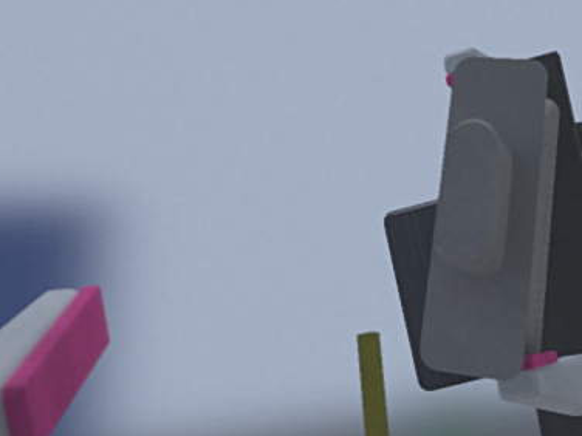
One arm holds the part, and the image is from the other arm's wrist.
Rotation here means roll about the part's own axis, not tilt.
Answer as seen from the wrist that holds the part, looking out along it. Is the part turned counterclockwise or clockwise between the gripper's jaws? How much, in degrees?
counterclockwise, 16°
